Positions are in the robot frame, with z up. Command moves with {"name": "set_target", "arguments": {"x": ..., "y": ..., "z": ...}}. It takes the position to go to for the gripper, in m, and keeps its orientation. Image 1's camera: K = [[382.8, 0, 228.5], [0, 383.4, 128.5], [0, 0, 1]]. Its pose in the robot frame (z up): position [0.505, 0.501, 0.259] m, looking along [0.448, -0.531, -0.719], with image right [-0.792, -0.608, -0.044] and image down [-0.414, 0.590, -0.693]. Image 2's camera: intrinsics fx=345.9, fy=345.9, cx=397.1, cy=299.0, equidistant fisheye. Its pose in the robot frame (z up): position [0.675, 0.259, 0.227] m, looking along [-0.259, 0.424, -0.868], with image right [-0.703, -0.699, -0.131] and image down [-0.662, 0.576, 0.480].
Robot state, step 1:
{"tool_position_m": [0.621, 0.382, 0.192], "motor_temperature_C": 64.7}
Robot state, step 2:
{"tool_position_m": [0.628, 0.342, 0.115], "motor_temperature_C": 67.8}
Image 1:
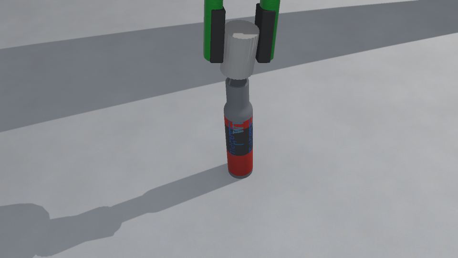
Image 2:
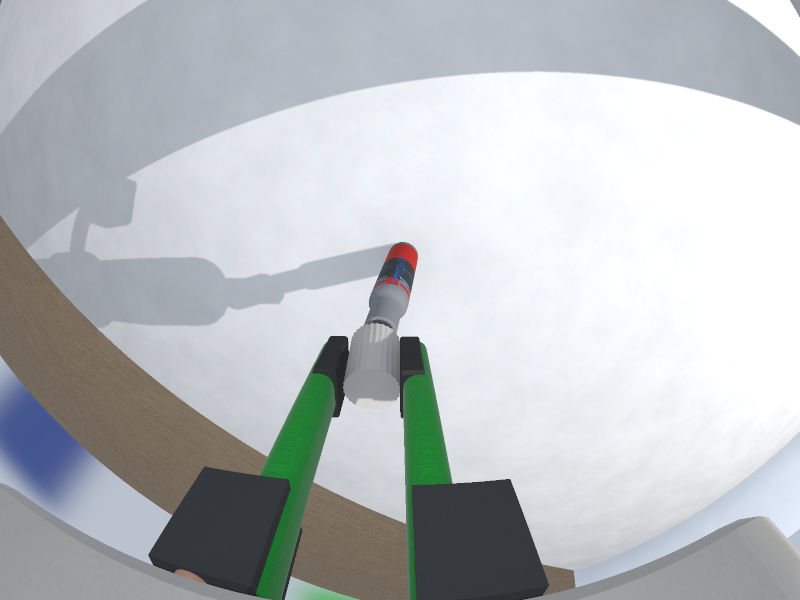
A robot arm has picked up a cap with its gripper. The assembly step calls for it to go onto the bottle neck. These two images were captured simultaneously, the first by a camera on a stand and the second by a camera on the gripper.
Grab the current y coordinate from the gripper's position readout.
0.342
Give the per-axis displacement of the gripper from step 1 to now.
[0.007, -0.040, -0.077]
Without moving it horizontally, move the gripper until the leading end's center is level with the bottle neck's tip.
{"name": "set_target", "arguments": {"x": 0.628, "y": 0.342, "z": 0.105}}
